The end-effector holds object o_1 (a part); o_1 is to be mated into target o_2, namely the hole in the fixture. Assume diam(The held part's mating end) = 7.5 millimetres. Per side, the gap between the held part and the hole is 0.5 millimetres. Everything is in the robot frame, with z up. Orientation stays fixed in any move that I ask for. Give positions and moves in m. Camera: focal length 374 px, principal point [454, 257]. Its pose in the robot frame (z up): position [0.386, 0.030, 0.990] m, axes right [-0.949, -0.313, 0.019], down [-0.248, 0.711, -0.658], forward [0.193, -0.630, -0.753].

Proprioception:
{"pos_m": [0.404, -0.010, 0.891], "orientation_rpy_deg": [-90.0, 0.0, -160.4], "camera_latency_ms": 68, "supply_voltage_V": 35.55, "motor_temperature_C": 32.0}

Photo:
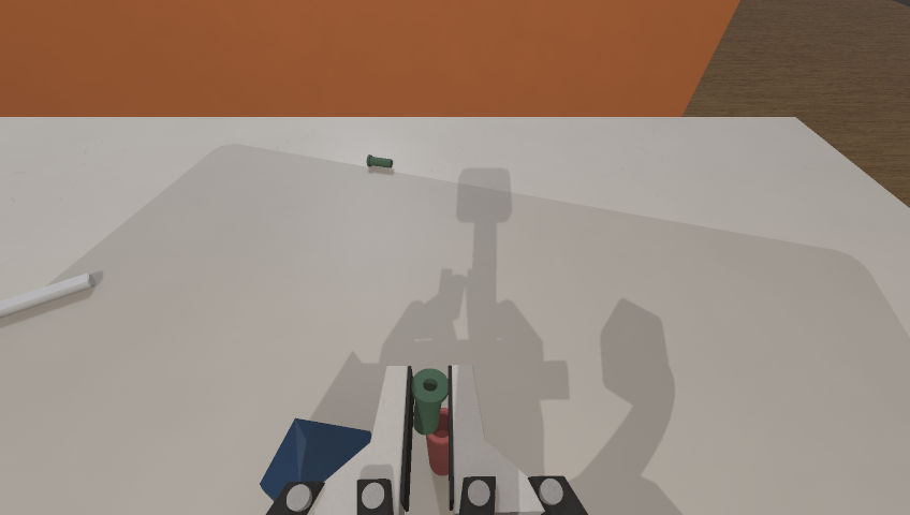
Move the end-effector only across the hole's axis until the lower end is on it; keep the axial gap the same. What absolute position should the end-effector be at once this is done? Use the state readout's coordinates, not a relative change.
[0.402, -0.018, 0.891]
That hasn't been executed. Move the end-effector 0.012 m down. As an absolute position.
[0.404, -0.010, 0.879]
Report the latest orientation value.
[-90.0, 0.0, -160.4]
